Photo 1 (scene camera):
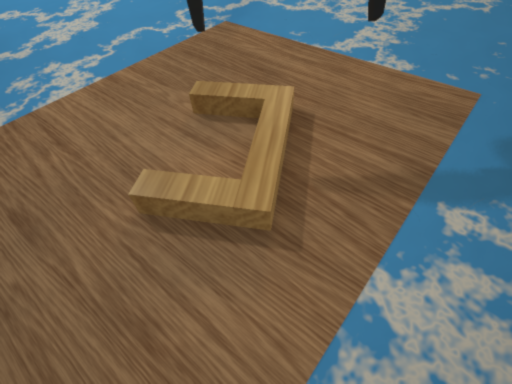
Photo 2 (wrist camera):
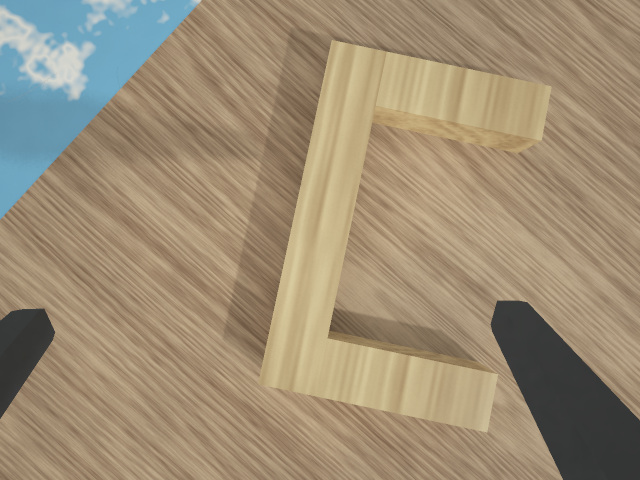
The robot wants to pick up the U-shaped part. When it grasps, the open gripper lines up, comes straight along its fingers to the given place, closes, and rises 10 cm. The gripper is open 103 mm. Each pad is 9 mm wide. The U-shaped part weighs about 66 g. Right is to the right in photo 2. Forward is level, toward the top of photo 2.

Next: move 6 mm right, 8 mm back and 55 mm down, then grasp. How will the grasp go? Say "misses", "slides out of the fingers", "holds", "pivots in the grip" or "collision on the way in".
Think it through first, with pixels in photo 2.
Open fingertips: (162, 320) and (448, 315)
Their height above the table: 25 mm
Way in: clear.
Between the pads: nothing. They close 4 mm short of it.
Answer: misses
